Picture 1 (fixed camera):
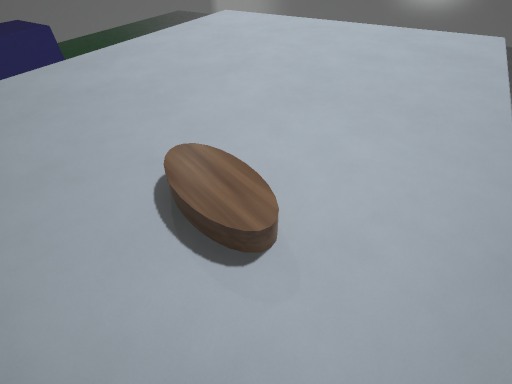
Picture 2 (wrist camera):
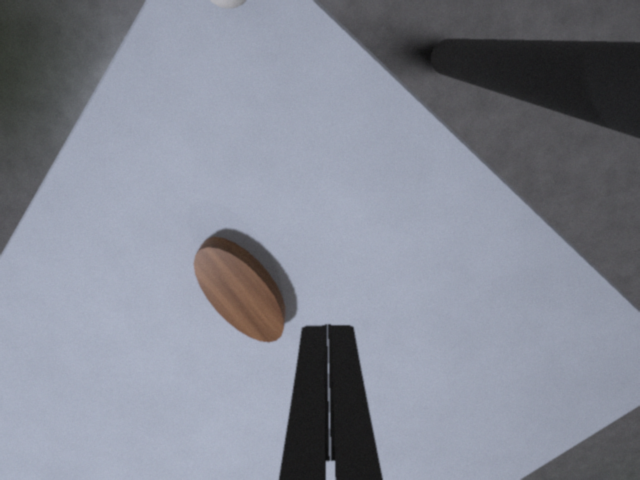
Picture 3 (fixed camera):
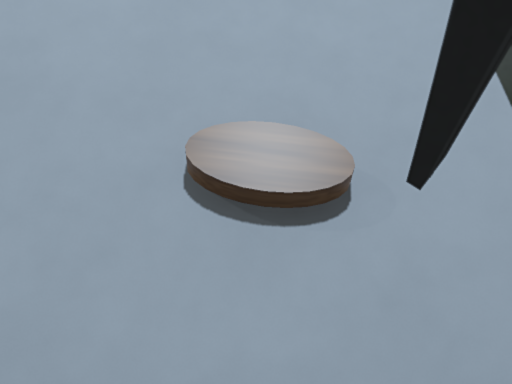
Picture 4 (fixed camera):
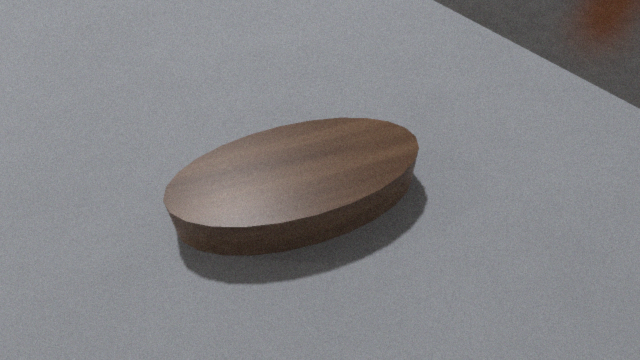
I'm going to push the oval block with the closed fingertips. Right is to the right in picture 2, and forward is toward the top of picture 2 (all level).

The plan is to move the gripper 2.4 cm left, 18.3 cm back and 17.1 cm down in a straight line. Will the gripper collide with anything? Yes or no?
No
